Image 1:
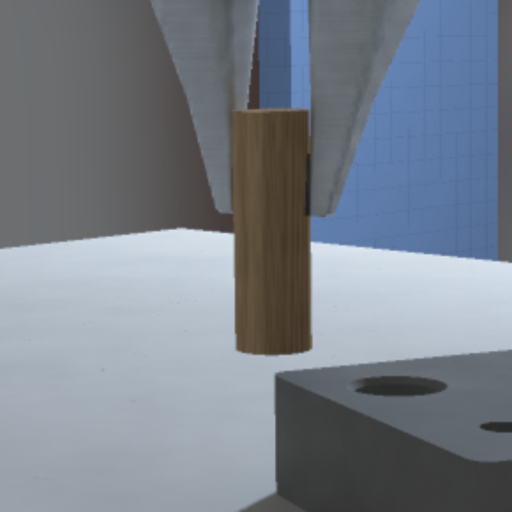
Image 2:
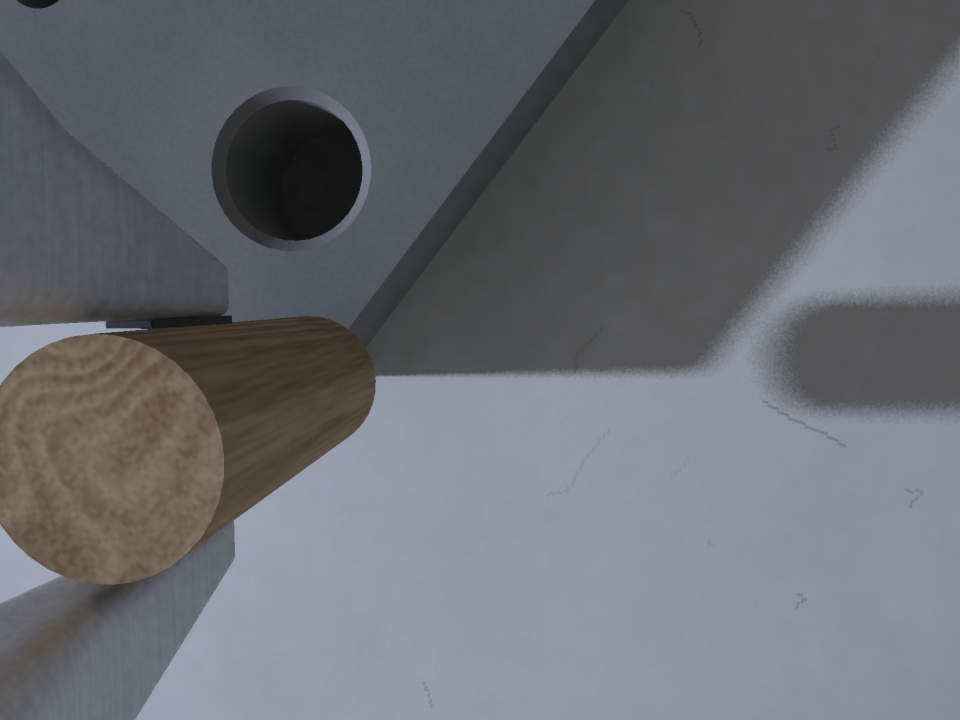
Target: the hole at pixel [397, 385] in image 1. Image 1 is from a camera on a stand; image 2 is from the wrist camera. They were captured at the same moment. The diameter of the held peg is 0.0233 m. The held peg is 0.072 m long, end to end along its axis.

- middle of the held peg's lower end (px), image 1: (273, 348)
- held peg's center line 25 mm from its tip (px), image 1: (272, 266)
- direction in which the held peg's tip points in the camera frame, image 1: [0.02, 0.99, 0.11]
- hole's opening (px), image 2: (290, 169)
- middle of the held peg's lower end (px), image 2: (309, 382)
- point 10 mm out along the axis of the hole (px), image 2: (273, 160)
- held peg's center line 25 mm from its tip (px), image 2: (264, 399)
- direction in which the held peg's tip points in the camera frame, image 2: [0.07, -0.07, 0.99]
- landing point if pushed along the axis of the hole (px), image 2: (323, 377)
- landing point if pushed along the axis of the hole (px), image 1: (274, 378)
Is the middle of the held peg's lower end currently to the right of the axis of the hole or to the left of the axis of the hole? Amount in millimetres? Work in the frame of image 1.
37 mm left
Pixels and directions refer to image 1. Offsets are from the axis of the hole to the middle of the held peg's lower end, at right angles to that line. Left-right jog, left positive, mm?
-37 mm
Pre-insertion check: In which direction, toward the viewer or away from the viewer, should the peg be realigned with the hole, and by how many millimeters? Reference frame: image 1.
Toward the viewer, 12 mm
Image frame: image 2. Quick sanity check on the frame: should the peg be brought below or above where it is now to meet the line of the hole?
Above
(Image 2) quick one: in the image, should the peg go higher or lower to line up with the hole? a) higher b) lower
a
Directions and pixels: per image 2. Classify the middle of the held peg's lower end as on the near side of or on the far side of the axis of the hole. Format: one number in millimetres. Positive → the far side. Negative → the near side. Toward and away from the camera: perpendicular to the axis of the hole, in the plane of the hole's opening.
-9
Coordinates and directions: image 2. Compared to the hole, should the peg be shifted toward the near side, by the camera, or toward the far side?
Toward the far side, 9 mm.
